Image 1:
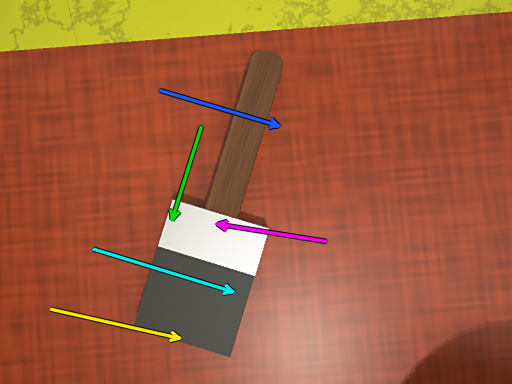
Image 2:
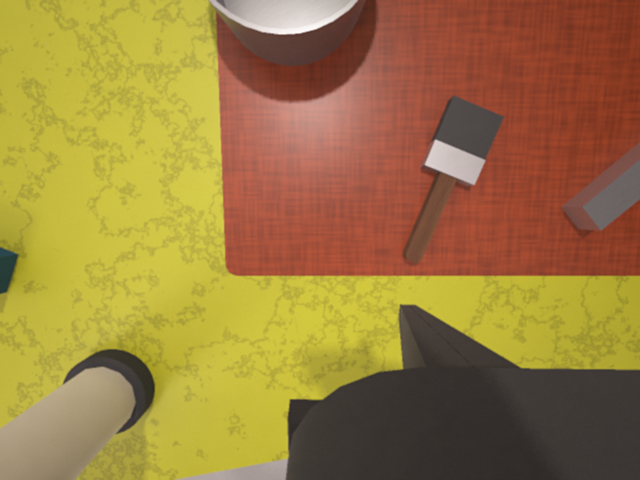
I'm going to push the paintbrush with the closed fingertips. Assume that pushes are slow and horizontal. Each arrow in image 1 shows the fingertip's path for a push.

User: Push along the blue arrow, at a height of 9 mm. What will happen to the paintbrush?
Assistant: It slides, and turns clockwise by about 15° (seen from above).
